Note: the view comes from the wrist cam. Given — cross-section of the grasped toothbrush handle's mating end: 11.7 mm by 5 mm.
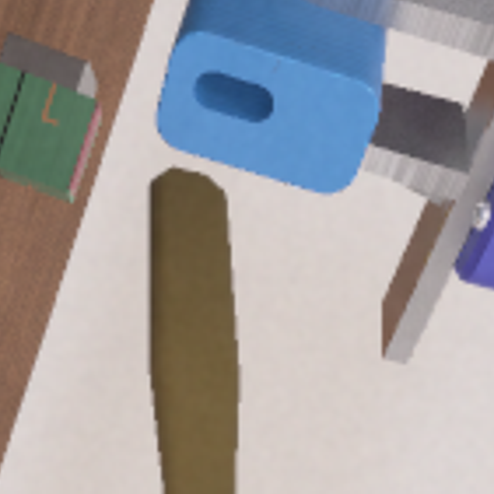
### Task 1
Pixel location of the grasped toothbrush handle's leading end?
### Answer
(187, 179)
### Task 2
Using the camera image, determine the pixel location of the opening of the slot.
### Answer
(233, 97)
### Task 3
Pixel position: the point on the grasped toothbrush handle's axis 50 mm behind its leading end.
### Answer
(196, 409)
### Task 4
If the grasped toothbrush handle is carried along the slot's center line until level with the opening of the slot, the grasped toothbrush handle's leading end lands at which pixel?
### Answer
(208, 102)
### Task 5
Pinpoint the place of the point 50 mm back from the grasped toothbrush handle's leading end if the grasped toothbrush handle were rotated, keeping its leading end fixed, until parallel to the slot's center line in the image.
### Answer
(126, 395)
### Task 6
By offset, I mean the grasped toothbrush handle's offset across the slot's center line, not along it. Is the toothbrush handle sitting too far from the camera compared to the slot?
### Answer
Yes
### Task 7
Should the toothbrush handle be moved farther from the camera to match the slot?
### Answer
No
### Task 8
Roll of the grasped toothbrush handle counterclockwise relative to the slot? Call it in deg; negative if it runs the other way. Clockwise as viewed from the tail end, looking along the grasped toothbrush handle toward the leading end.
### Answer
-1
